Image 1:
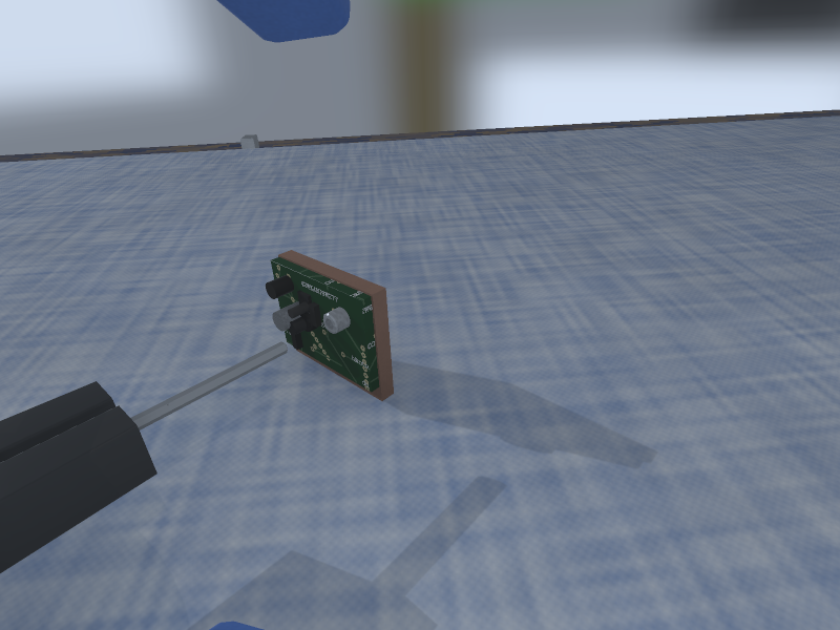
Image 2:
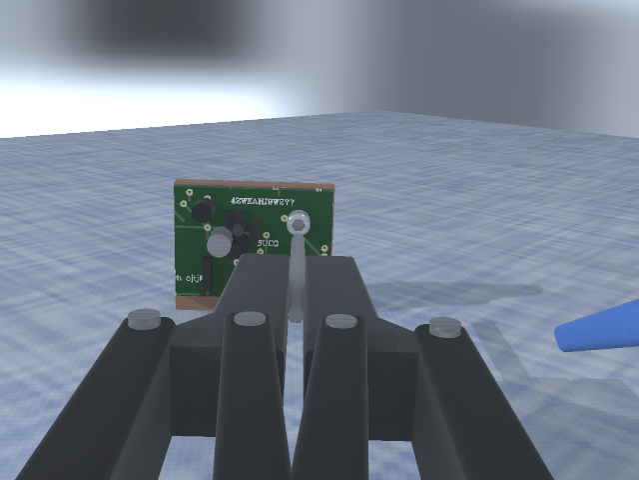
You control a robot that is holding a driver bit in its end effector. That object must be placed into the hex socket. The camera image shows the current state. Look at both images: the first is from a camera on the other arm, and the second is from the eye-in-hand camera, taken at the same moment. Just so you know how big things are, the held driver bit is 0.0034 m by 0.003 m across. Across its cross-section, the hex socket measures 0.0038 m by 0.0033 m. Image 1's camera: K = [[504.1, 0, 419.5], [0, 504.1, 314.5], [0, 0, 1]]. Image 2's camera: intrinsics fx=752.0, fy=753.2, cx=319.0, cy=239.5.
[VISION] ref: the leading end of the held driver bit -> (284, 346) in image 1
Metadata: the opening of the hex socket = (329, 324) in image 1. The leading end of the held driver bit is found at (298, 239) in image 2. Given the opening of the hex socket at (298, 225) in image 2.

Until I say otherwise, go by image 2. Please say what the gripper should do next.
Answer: It's lined up and straight, so guide it straight in.

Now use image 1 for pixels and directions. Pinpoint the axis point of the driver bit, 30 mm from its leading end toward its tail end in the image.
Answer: (176, 402)

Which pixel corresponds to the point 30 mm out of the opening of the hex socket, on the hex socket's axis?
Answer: (236, 372)

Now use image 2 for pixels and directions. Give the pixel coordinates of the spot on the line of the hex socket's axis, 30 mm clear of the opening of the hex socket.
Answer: (297, 255)

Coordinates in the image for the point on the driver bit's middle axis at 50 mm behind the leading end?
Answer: (296, 305)

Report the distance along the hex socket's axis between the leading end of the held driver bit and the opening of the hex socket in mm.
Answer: 15.4 mm

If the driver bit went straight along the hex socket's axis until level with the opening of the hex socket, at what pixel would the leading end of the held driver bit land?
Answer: (298, 224)

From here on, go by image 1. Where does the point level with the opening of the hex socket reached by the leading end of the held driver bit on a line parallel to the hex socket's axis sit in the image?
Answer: (329, 323)
